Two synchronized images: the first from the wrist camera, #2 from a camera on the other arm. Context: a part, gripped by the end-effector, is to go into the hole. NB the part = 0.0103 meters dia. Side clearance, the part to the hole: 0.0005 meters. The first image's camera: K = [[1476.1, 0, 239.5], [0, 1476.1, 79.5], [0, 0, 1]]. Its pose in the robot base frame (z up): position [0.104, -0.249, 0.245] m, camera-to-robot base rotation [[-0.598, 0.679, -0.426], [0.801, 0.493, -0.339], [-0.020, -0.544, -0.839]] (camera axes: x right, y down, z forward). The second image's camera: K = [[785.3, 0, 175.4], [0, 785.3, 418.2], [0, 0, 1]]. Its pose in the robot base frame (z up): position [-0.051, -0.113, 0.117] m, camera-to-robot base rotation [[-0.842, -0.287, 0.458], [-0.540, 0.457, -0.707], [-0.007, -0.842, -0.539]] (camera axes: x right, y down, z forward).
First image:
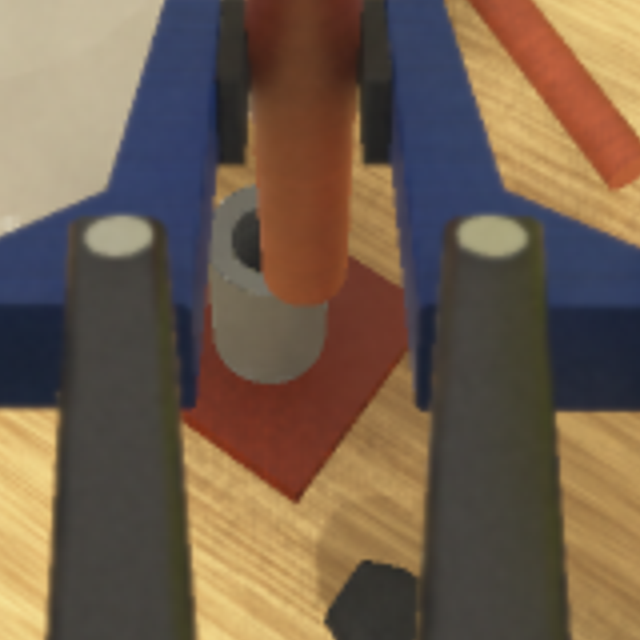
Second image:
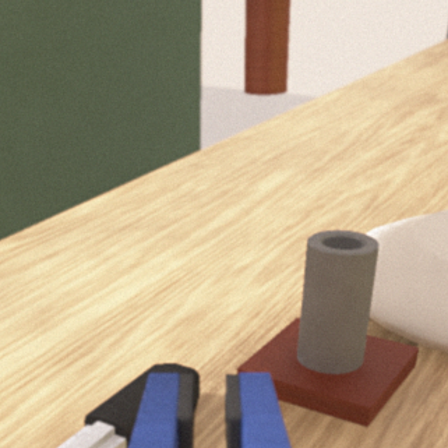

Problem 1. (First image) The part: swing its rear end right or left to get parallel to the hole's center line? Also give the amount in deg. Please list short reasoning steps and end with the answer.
Bottom at [304, 267]
50 mm back along its center line: [303, 44]
If it were straight, that would be at [313, 33]
The difference has a component of 9.9 px left
At about 10.76 px/mm, that's 9.9 / 10.76 = 0.9 mm
Its rear end leans asin(0.9 / 50) = 1° that way, so its bottom points right
Final answer: Right, 1 degree
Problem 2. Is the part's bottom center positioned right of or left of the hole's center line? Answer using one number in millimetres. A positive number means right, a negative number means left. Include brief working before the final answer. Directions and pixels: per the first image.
Bottom at [304, 267], hole at [268, 237]
Gap along the axis ≈ 39.3 mm
Pushed straight in, it lands at [300, 386]
Its miss has a component of 33.1 px right
Scale that way ≈ 6.74 px/mm
Offset = 33.1 / 6.74 = 4.9 mm
Final answer: 4.9
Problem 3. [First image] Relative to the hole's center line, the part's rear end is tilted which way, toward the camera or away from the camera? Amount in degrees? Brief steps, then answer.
If it were straight, the part would be seen about 26° from end-on
It's seen about 24° from end-on
Its rear end leans 26 - 24 = 2° toward the camera, so its bottom points away from the camera
Final answer: Toward, 2 degrees
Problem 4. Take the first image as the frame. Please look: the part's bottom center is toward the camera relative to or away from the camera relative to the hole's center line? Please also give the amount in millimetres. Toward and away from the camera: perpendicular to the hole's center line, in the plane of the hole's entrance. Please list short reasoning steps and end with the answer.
The first image: bottom at [304, 267], hole at [268, 237]
The second image: bottom at [265, 91], hole at [343, 241]
Let g be the gap along the axis, d the offset away from the first image's camera, and s the offset to the right in the first image
s ≈ 4.9 mm
In the first image it looks -3.7 mm out along the axis: 0.45 g + 0.89 d - 0.02 s = -3.7
In the second image it looks 33.4 mm out along the axis: 0.94 g + 0.09 d - 0.32 s = 33.4
Solving: g = 39.5 mm, d = -24.0 mm
Final answer: Toward, 24.0 mm
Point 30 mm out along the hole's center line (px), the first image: [267, 136]
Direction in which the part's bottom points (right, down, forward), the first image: [0.04, 0.52, 0.85]
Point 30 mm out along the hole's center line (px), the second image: [355, 126]
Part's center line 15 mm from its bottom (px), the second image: [267, 21]
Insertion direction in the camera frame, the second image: [0.01, 0.84, 0.54]
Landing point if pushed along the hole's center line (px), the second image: [257, 249]
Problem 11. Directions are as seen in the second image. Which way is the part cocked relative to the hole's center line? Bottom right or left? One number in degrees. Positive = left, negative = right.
-2
